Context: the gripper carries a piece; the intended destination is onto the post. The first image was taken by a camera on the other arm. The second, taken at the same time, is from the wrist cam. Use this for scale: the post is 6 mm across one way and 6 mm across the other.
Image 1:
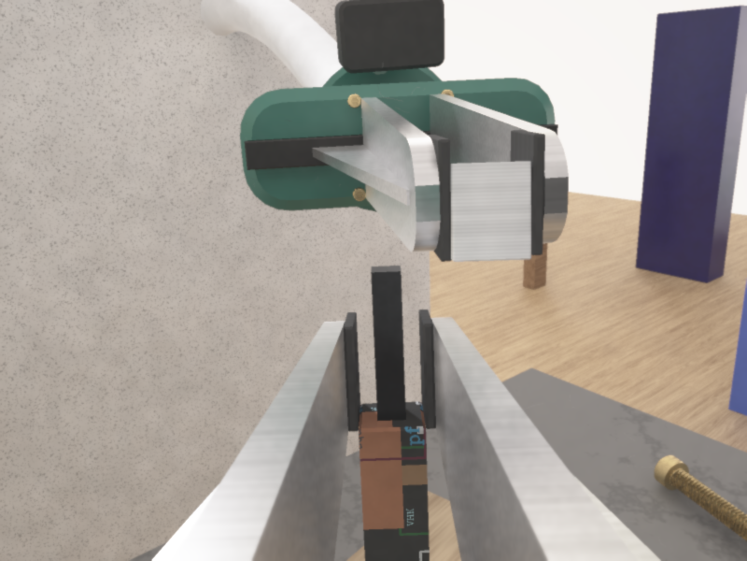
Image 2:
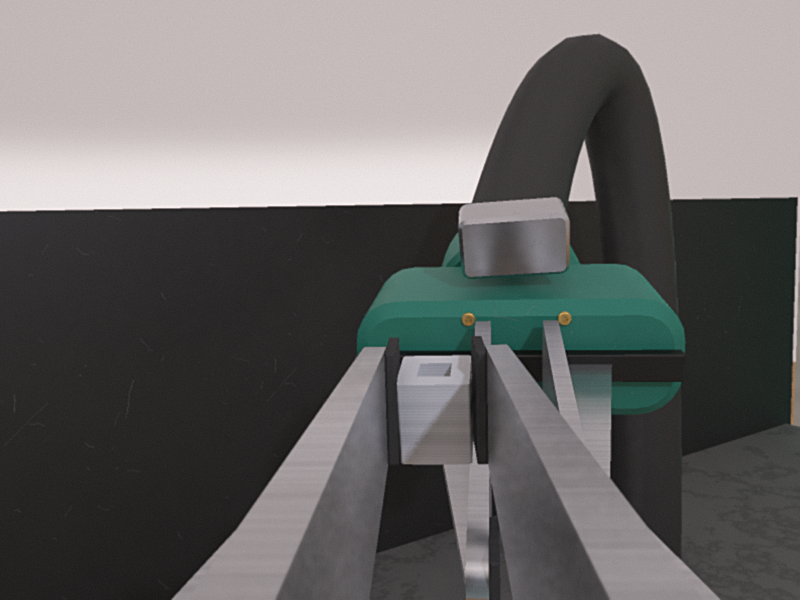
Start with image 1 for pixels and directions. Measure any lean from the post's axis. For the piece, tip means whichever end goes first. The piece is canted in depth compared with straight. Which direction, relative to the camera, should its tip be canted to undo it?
Away from the camera
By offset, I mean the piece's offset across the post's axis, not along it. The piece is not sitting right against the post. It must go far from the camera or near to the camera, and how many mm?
Far from the camera, by 6.7 mm.
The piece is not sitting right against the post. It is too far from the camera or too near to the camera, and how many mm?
Too near to the camera, by 6.7 mm.
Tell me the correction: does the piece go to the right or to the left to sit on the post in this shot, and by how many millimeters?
To the left, 19.6 millimeters
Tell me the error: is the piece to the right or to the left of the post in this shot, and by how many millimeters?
To the right, 19.6 millimeters
